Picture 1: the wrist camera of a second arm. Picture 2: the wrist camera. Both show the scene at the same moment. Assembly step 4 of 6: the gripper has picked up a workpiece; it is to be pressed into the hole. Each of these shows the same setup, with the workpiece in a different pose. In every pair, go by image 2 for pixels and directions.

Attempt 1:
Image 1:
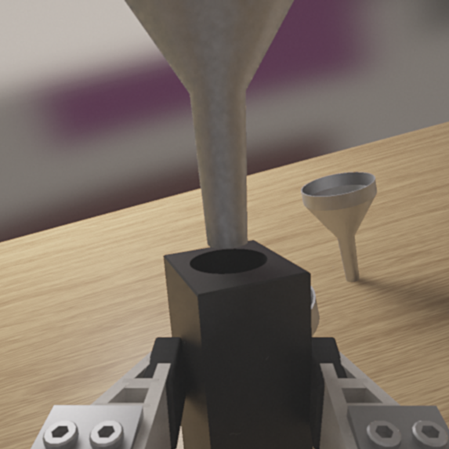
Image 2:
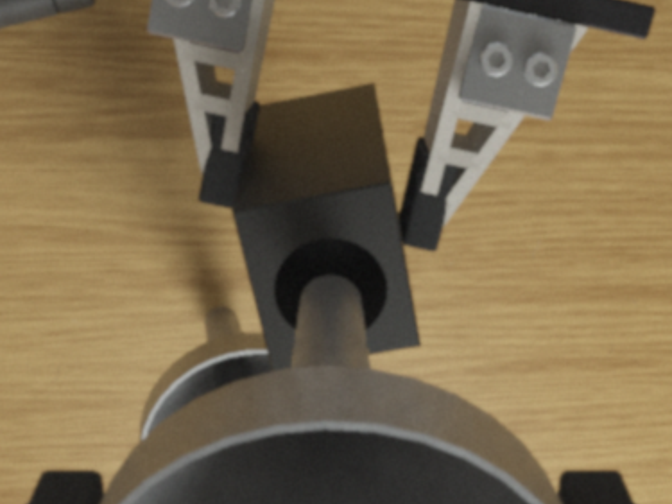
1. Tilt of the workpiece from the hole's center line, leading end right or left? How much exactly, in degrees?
0 deg

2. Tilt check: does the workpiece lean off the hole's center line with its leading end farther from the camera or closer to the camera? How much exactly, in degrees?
0 deg

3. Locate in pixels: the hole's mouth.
(330, 290)

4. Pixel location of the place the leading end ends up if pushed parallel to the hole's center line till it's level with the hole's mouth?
(330, 290)

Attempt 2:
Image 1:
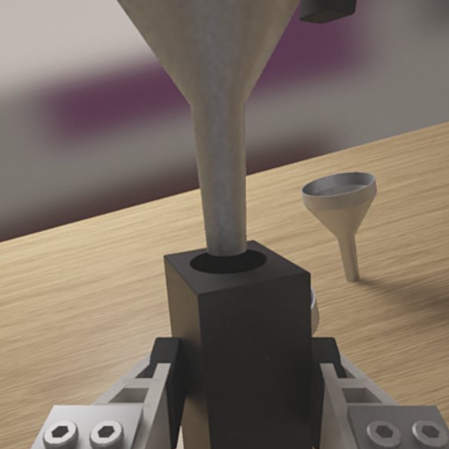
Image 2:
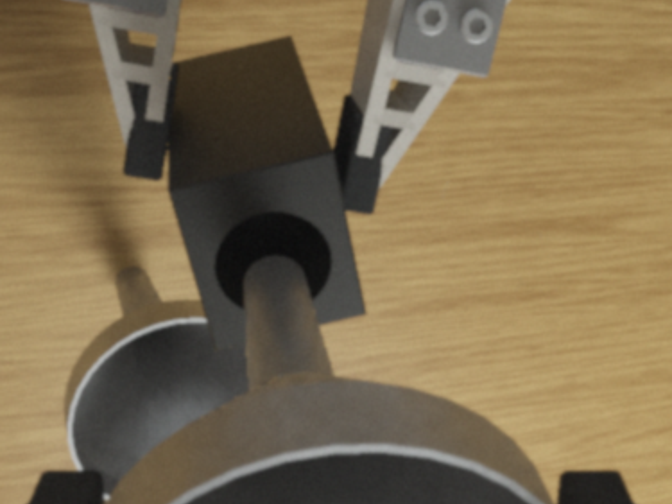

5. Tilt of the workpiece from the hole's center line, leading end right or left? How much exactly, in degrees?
0 deg

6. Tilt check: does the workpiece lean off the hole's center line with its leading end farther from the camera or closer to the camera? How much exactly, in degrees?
0 deg

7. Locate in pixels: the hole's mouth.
(273, 265)

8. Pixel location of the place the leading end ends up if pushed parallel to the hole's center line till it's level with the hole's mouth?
(273, 277)

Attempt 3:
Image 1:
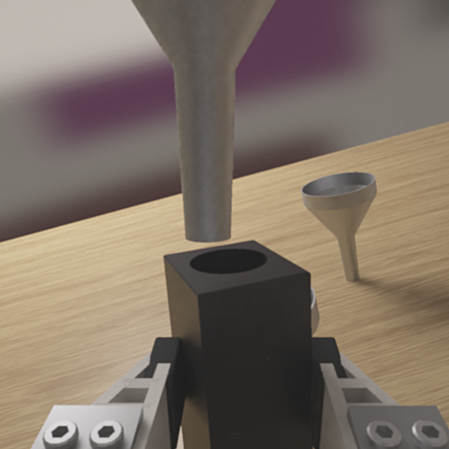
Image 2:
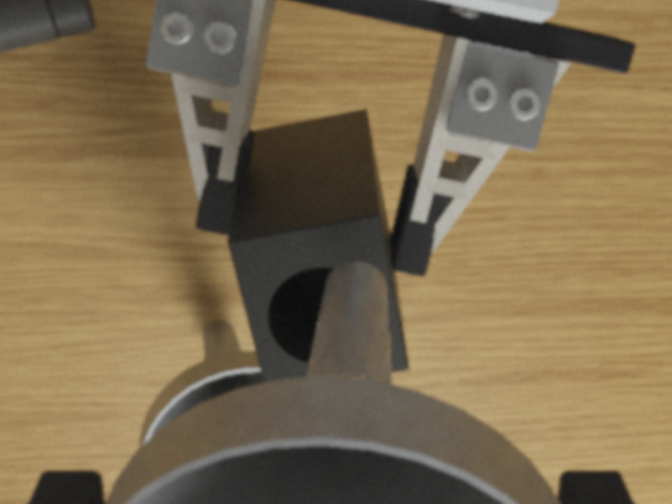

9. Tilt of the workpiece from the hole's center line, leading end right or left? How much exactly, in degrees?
right, 3 deg

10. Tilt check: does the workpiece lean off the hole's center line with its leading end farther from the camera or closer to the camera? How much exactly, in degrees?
closer, 3 deg

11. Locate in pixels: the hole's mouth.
(322, 317)

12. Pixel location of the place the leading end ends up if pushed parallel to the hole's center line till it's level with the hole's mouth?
(355, 265)
